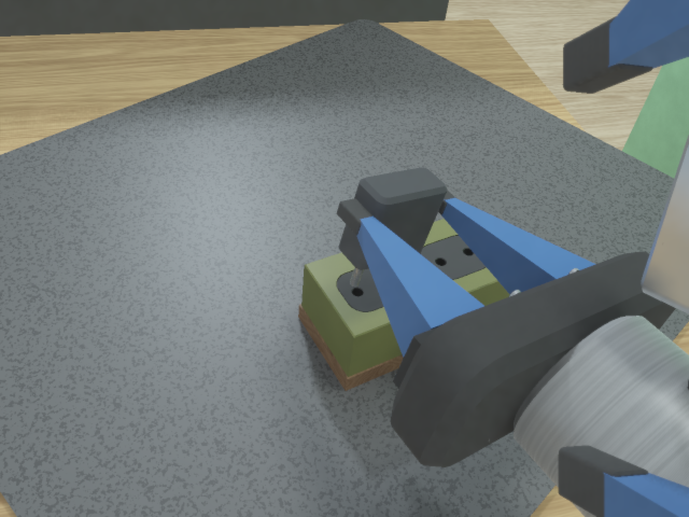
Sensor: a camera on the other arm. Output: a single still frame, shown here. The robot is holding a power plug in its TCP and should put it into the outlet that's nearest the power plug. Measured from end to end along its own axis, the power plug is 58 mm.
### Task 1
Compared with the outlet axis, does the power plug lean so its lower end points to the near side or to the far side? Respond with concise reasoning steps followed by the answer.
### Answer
If it were straight, the power plug would be seen about 43° from end-on
It's seen about 51° from end-on
Its top leans 51 - 43 = 8° to the far side, so its lower end points to the near side
So: near side
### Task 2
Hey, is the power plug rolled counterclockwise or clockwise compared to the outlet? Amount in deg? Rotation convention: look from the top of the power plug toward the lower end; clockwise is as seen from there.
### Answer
counterclockwise, 5 degrees
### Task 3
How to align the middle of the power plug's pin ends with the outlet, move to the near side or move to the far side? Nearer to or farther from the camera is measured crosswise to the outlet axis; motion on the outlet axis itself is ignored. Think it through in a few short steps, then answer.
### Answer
Lower end at (369, 279), outlet at (373, 286)
Gap along the axis ≈ 21.5 mm
Pushed straight in, it lands at (364, 308)
Its miss has a component of 23.8 px to the near side
Scale that way ≈ 1.45 px/mm
Offset = 23.8 / 1.45 = 16.4 mm
So: far side
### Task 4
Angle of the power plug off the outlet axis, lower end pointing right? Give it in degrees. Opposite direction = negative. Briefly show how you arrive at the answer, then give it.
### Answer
Lower end at (369, 279)
50 mm back along its center line: (400, 196)
If it were straight, that would be at (382, 200)
The difference has a component of 17.0 px right
At about 2.32 px/mm, that's 17.0 / 2.32 = 7.3 mm
Its top leans asin(7.3 / 50) = 8° that way, so its lower end points left
So: -8
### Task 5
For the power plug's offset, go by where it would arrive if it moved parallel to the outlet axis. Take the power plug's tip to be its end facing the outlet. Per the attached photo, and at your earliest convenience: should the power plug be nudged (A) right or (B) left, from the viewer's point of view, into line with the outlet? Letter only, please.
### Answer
A
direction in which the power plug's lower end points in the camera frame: [-0.25, 0.75, 0.61]
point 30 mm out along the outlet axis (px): (380, 245)
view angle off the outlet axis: 43 degrees
